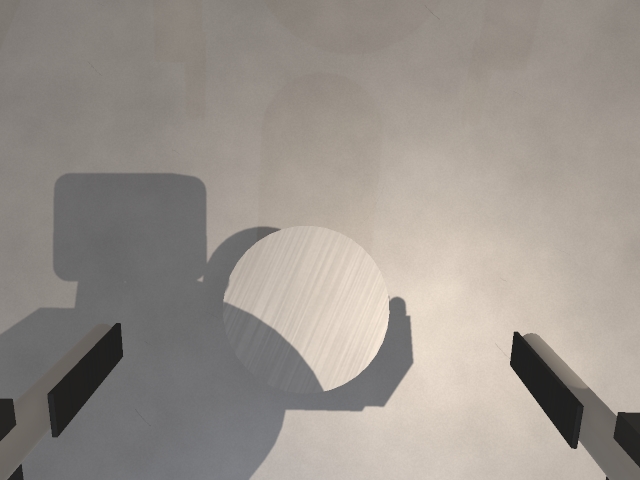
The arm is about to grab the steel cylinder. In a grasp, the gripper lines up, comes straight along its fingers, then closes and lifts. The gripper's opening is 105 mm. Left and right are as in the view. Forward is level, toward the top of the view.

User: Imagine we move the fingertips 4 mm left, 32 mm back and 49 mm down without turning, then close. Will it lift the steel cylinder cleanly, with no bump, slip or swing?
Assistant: No

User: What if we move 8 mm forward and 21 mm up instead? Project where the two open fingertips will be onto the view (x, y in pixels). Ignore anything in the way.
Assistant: (89, 313) and (543, 324)

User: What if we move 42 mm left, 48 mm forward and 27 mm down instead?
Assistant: (32, 185) and (350, 192)

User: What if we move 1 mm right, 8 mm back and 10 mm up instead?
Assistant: (107, 375) and (529, 384)

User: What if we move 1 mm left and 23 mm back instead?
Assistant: (116, 428) and (512, 436)

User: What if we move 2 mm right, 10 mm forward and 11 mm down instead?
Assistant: (146, 302) and (504, 310)

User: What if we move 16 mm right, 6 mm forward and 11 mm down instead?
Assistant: (192, 315) and (551, 323)
